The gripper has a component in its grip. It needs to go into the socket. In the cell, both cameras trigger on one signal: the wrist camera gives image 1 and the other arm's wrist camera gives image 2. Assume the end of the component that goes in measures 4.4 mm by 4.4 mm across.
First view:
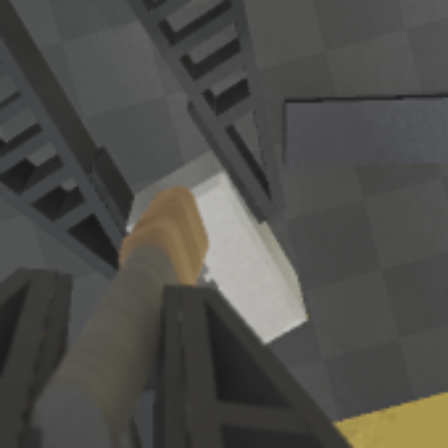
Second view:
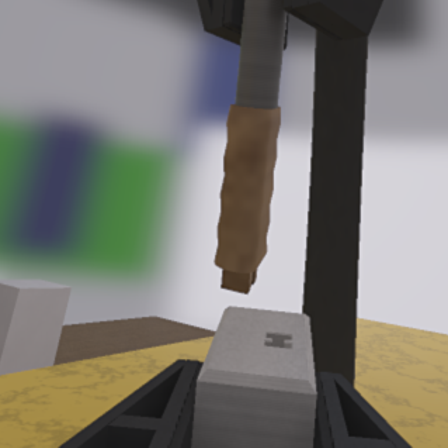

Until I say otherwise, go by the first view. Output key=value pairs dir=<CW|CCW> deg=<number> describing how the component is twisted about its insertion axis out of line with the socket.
dir=CW deg=11
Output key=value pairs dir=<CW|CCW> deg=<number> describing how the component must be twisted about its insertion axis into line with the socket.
dir=CCW deg=11
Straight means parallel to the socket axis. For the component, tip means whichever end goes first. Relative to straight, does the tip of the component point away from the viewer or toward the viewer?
away
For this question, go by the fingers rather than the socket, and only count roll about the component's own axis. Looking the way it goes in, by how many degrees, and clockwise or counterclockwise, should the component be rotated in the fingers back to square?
It should be rotated 25° clockwise back to square.
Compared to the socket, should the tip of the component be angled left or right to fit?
Left.
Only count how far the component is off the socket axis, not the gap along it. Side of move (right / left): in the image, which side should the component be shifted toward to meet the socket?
Right
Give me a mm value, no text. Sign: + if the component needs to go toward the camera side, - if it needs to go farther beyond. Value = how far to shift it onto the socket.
-16.3
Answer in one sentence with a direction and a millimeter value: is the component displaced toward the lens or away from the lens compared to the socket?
It is displaced 16.3 mm toward the lens.
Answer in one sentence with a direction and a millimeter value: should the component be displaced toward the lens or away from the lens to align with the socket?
It should be displaced 16.3 mm away from the lens.
